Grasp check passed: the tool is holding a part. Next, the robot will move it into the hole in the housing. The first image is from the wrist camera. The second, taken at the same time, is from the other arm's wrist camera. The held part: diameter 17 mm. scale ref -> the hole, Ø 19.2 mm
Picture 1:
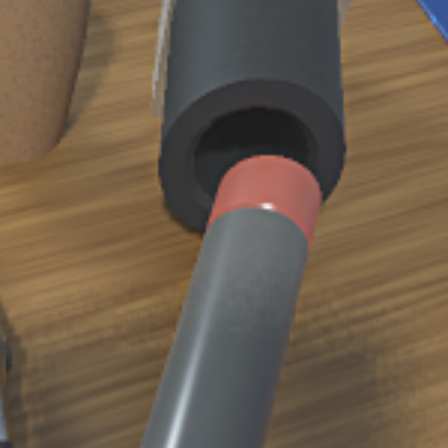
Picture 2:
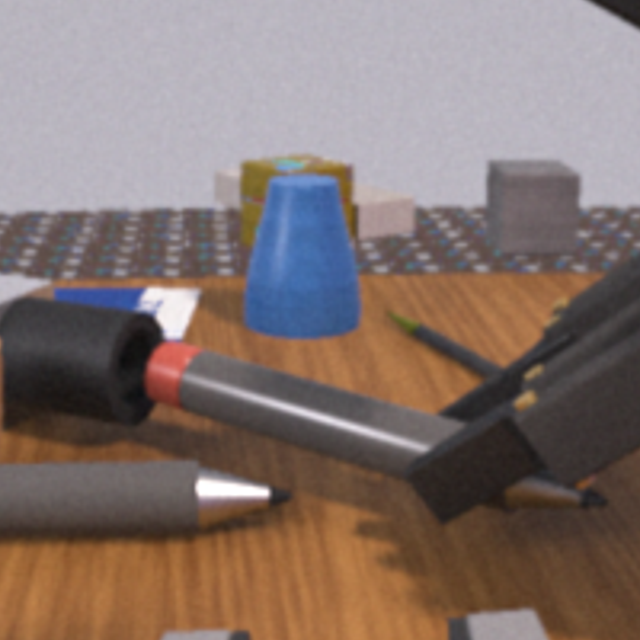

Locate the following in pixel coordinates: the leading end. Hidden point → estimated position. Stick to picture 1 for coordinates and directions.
(269, 196)

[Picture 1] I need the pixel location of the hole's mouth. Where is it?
(249, 166)

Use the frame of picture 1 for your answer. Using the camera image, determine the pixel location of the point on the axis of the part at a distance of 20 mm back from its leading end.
(245, 285)

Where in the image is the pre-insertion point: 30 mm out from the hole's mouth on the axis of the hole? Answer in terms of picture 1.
(247, 299)

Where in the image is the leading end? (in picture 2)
(163, 371)

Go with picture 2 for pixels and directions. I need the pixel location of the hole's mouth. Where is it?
(138, 369)

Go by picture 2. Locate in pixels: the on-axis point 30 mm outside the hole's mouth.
(238, 385)

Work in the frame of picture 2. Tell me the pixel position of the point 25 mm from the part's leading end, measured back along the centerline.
(238, 393)

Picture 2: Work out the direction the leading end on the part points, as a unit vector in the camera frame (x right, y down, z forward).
[-0.84, -0.23, 0.50]

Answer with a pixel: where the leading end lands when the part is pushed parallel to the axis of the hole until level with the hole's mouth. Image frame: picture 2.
(145, 368)

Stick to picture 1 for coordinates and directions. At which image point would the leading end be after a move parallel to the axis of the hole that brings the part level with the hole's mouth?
(269, 172)

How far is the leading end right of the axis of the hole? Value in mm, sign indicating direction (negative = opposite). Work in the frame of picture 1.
3.3

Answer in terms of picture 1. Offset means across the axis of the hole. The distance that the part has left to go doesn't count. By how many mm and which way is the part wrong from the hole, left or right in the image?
3.3 mm right

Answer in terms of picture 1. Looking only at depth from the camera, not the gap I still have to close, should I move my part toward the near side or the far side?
Toward the near side.

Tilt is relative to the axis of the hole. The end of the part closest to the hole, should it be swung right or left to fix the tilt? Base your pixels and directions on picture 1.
It should be swung left.

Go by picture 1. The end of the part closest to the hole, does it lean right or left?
It leans right.
